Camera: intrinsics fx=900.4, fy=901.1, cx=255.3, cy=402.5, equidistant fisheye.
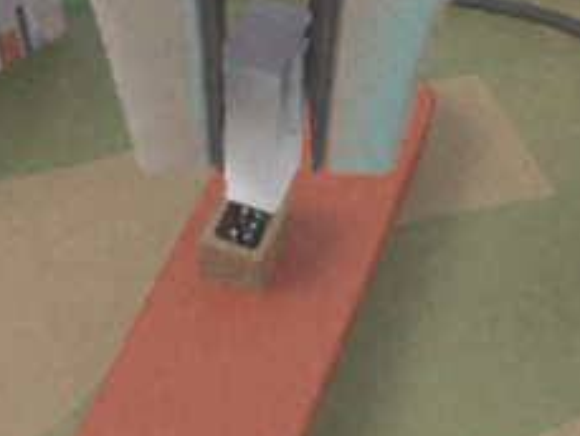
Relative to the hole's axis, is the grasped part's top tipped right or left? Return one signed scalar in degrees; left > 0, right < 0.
1.4
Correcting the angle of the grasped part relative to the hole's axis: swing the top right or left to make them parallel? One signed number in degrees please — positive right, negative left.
1.4
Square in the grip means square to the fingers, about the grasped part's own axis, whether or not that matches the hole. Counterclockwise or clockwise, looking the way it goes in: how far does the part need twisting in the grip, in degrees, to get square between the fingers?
counterclockwise, 21.6 degrees
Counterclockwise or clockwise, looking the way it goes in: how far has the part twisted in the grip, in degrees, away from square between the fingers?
clockwise, 21.6 degrees
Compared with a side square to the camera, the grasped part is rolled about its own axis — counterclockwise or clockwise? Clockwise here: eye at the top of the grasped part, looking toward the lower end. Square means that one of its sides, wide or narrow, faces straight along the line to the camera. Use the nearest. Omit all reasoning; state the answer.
clockwise
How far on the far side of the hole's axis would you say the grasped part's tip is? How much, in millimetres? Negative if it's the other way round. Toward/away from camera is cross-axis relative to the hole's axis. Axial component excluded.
-12.1
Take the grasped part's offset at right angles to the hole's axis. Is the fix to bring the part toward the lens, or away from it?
Away from the lens, 12.1 mm.
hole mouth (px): (246, 218)
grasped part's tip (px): (264, 179)
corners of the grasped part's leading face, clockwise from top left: (253, 146), (301, 160), (275, 215), (225, 199)
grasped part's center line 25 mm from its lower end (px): (265, 52)
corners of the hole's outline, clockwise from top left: (236, 187), (280, 202), (255, 251), (211, 235)
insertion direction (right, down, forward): [-0.02, 0.38, 0.93]
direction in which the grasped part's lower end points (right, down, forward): [0.00, 0.40, 0.92]
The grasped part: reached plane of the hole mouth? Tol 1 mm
no
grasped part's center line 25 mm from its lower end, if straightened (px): (270, 57)
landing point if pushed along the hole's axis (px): (258, 278)
